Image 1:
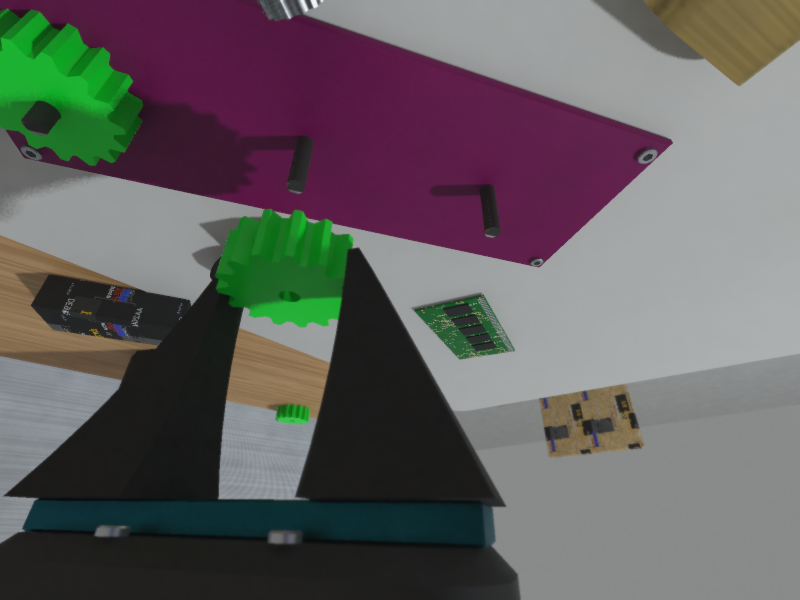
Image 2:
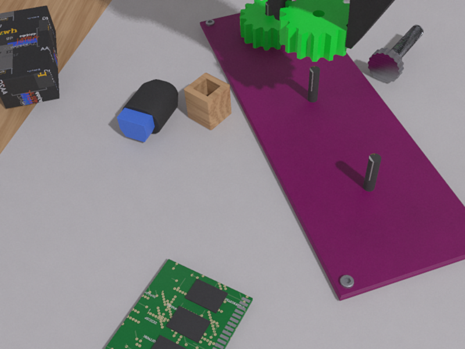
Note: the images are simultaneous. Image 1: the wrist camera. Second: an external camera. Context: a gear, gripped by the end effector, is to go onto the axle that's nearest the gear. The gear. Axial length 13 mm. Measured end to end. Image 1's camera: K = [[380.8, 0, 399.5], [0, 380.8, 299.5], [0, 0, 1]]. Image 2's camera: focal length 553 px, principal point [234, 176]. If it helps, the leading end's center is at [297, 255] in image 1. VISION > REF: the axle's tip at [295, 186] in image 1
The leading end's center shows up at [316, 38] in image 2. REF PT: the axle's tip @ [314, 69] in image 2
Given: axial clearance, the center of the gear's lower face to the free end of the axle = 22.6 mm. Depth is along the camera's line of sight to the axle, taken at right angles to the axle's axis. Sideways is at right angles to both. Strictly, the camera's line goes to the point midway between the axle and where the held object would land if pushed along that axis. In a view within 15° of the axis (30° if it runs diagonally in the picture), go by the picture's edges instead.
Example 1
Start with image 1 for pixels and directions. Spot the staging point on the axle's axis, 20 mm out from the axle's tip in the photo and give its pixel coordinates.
[283, 239]
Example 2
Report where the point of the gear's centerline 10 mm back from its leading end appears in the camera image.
[291, 285]
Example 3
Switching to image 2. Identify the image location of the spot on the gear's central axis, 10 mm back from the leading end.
[318, 20]
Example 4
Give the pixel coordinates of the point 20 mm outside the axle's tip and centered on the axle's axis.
[317, 36]
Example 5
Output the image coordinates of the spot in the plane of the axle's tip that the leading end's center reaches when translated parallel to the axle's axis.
[313, 75]
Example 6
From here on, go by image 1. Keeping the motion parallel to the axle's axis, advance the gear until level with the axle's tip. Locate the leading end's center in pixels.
[309, 196]
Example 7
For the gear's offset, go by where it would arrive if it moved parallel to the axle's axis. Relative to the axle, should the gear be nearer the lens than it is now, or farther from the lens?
Nearer
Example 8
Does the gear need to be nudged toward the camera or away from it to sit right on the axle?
Toward it
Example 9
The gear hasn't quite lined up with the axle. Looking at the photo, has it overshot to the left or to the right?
It has overshot to the right.
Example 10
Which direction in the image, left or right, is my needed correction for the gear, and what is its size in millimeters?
Left, 4 mm
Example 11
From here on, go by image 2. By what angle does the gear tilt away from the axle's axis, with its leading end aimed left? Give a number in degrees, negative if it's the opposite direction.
0
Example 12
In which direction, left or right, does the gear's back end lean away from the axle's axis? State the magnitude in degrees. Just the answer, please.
0°
